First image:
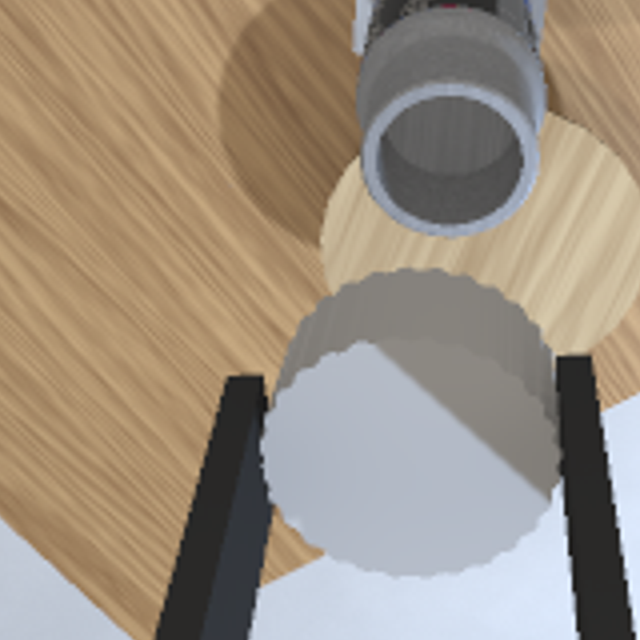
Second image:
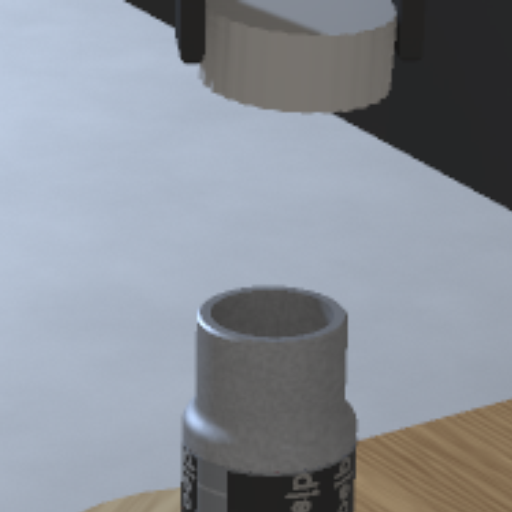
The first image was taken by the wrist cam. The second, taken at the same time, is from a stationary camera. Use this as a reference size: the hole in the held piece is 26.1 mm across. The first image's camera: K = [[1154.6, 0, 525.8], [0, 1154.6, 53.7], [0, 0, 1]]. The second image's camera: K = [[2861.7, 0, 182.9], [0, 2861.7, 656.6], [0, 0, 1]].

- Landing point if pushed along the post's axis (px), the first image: x=430, y=215
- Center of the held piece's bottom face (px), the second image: x=294, y=80
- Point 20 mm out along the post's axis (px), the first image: x=448, y=238
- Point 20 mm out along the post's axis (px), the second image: x=275, y=199
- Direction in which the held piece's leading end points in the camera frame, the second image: [-0.06, 0.86, 0.51]
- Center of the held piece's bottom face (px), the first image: x=420, y=385
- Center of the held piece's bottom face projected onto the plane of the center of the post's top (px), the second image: x=288, y=293
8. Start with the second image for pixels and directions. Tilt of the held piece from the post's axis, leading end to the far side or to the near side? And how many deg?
Far side, 1 degree
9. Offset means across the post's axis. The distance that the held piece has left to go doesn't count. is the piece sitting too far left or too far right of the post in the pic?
too far right
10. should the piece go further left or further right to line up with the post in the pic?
further left
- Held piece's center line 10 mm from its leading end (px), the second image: x=299, y=20
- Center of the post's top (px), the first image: x=449, y=162
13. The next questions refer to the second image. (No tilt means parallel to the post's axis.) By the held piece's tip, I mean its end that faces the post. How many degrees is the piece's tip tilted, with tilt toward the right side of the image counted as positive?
-3°
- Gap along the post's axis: 37.3 mm
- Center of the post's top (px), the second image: x=272, y=313
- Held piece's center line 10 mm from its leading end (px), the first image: x=412, y=445
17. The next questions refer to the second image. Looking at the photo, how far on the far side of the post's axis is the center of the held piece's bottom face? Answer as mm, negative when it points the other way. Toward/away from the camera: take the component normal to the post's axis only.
+8.7
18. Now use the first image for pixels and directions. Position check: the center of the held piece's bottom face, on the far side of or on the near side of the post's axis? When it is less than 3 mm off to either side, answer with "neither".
Far side
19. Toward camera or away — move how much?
8.7 mm toward the camera.
